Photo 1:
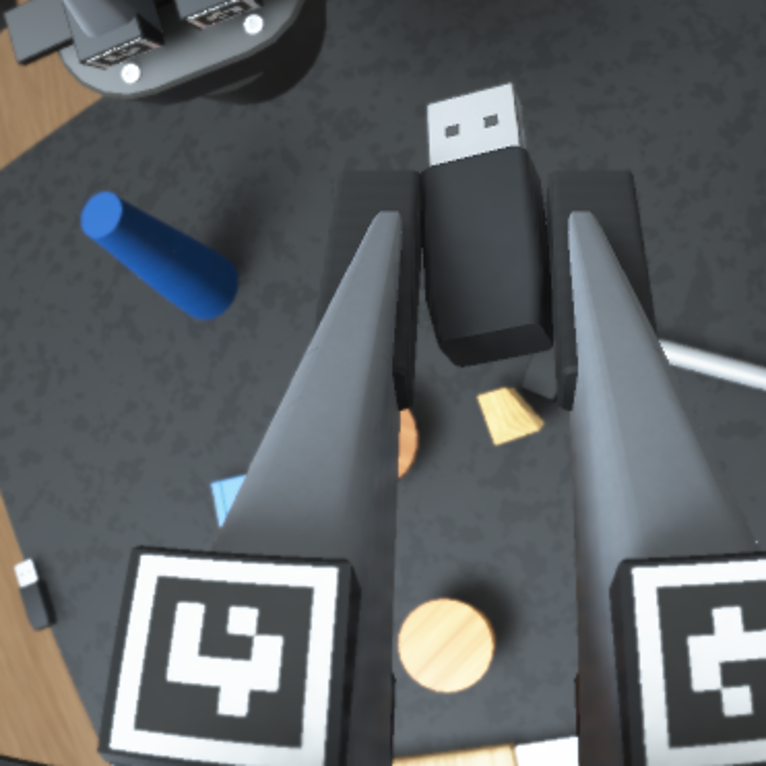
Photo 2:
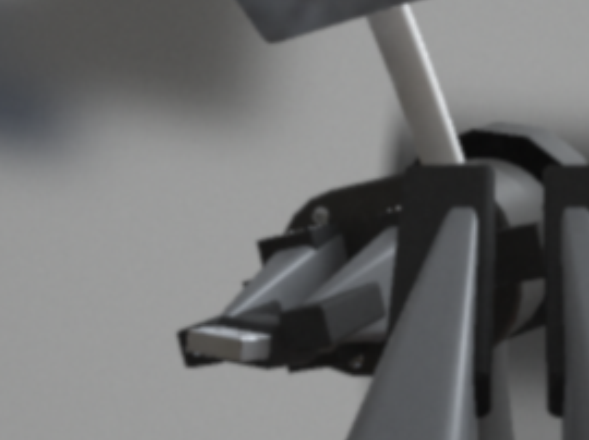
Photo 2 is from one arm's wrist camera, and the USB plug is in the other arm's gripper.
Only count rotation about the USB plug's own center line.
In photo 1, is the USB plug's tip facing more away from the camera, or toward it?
away

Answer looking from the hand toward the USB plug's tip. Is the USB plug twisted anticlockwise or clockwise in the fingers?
anticlockwise

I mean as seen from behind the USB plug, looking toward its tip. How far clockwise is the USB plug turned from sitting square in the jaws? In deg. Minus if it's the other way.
-17
